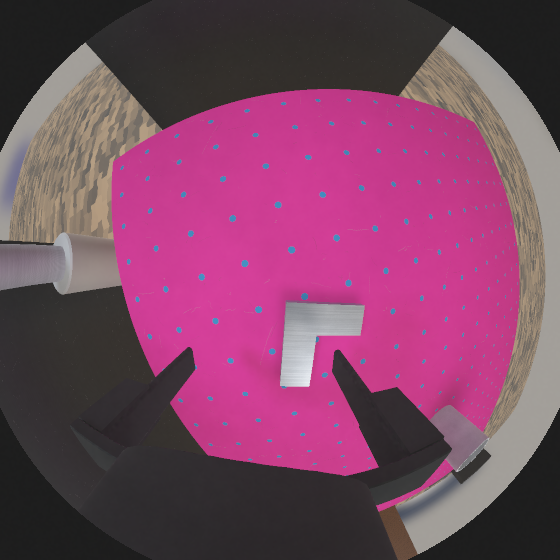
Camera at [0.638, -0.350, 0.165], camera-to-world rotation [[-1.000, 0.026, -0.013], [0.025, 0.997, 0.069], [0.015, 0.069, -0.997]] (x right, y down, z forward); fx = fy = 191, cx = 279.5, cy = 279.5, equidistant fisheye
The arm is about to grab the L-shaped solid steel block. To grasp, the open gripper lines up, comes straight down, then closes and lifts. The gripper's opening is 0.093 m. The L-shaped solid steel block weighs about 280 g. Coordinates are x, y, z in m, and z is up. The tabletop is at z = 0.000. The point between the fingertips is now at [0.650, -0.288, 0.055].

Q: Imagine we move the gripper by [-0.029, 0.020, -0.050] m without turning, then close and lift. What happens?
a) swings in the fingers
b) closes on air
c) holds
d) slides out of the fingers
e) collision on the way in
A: c
